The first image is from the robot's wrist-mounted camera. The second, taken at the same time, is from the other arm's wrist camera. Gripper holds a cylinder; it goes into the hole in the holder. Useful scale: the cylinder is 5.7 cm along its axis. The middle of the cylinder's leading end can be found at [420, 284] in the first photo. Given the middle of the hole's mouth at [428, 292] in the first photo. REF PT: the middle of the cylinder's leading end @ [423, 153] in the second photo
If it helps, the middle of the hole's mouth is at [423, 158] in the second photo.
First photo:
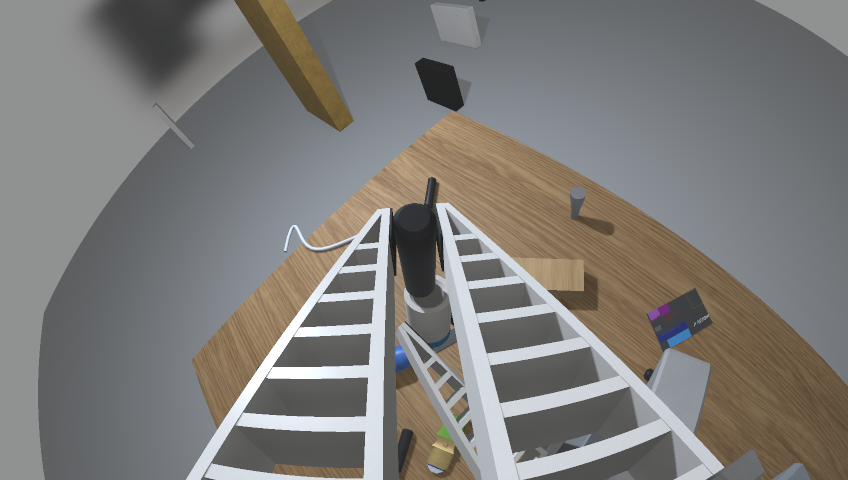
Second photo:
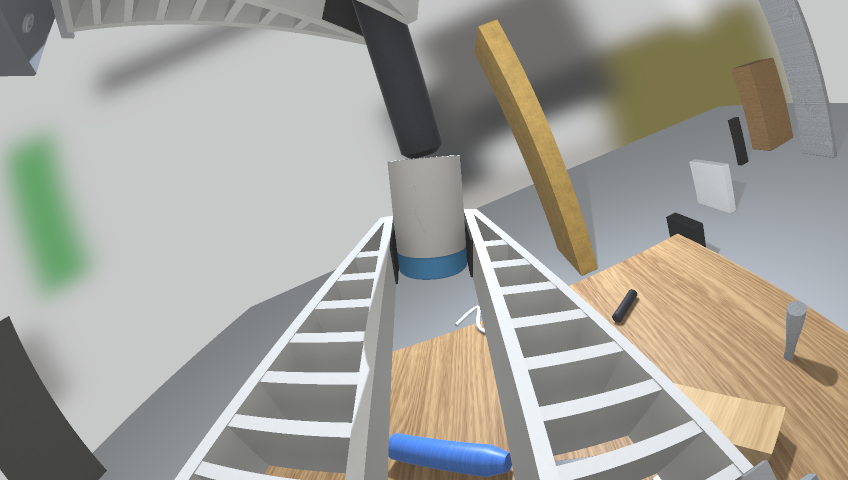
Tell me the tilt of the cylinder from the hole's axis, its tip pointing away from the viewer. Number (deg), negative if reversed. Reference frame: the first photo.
16
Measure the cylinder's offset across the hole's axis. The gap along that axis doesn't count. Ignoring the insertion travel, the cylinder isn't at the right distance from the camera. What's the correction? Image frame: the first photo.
Bring it closer to the camera.
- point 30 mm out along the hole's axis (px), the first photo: [426, 248]
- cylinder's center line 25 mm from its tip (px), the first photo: [418, 262]
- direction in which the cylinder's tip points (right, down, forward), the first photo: [0.02, 0.48, 0.87]
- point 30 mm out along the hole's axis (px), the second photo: [414, 65]
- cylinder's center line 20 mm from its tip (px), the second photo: [405, 94]
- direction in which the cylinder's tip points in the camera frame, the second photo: [0.28, 0.86, 0.42]
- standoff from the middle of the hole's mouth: 1.5 mm
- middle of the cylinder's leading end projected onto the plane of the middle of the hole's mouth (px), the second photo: [423, 157]
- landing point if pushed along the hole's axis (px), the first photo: [420, 286]
